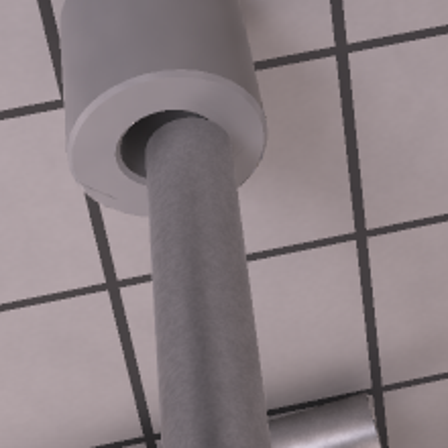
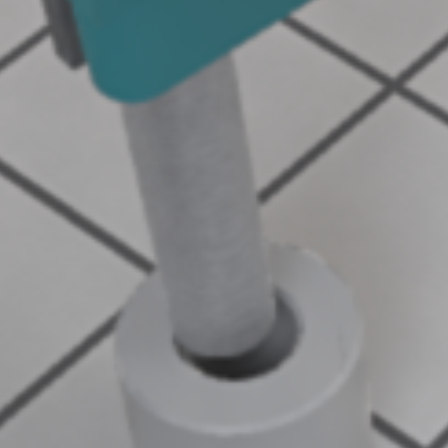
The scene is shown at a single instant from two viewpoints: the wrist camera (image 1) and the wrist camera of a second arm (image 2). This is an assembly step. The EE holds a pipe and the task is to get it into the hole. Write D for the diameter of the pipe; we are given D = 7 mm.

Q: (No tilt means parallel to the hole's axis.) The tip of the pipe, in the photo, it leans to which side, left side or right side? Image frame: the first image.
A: right
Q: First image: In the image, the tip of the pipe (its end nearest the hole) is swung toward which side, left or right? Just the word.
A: right
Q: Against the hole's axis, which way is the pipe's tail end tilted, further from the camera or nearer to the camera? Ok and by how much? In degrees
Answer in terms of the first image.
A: 4° nearer
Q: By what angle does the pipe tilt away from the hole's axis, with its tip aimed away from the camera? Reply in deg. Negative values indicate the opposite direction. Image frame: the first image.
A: 4
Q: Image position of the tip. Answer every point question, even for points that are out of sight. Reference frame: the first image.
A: [188, 151]
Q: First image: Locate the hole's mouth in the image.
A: [168, 149]
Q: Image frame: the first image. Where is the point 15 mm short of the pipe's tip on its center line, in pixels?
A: [202, 300]
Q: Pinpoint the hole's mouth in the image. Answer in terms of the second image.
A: [238, 329]
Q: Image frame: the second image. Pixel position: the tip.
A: [222, 312]
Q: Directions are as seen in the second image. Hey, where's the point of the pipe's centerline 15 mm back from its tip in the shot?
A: [195, 177]
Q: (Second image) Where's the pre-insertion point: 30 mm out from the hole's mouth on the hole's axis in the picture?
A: [191, 7]
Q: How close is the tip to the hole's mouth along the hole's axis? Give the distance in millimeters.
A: 0.4 mm
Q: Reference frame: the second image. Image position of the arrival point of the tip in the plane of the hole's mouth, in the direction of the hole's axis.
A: [223, 316]
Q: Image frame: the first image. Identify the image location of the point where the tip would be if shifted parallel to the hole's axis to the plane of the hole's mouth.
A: [188, 147]
